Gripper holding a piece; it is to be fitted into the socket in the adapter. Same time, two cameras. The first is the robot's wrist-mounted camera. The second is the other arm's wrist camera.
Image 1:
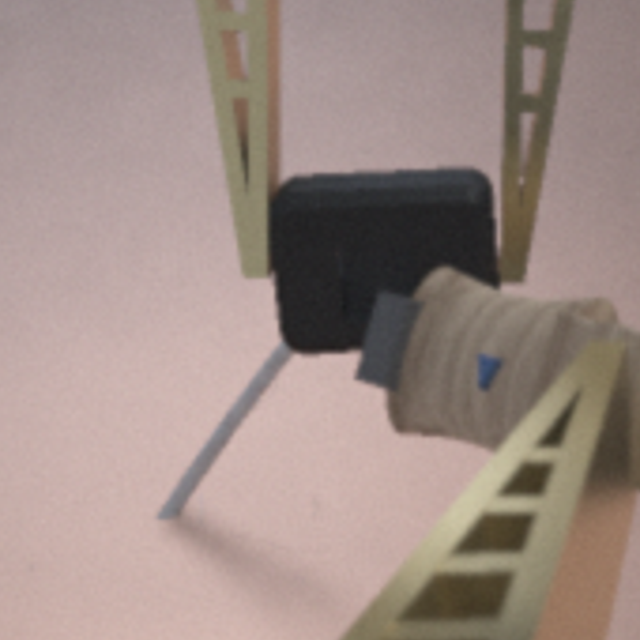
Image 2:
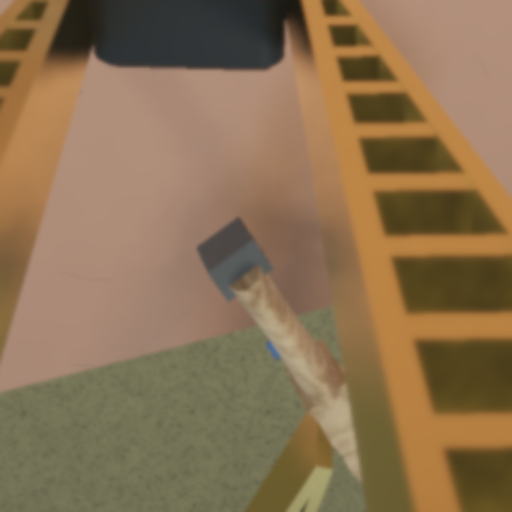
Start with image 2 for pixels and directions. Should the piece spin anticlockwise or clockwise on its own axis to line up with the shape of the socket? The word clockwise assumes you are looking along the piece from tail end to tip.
Anticlockwise

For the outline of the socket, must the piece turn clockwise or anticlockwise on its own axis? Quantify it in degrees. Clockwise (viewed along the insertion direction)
Anticlockwise, 24°

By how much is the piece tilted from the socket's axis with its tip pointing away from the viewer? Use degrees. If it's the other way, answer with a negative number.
10

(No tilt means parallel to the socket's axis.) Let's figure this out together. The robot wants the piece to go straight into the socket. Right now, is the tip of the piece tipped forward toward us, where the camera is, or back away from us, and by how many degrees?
Back away from us, 10 degrees.

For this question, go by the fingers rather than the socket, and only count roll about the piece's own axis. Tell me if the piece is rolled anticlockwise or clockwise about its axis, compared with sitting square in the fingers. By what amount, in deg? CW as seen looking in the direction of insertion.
Clockwise, 22°

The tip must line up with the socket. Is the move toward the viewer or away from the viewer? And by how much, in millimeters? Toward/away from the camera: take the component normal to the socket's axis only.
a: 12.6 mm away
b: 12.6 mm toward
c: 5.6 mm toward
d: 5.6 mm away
d

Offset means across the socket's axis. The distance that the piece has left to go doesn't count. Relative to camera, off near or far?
Near

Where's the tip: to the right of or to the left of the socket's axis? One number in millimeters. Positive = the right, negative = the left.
5.1

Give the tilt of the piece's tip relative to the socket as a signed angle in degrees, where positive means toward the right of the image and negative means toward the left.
-29°

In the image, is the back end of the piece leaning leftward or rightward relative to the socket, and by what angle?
Rightward, 29°
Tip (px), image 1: (404, 345)
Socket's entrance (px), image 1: (380, 285)
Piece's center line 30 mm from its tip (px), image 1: (529, 379)
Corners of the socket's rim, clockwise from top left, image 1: (337, 251), (415, 246), (422, 319), (344, 324)
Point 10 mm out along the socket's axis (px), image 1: (376, 302)
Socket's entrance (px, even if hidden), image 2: (189, 30)
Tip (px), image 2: (223, 243)
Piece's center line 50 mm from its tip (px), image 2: (336, 403)
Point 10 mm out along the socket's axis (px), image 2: (191, 74)
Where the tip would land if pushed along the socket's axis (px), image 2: (217, 45)
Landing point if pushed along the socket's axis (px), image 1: (415, 252)
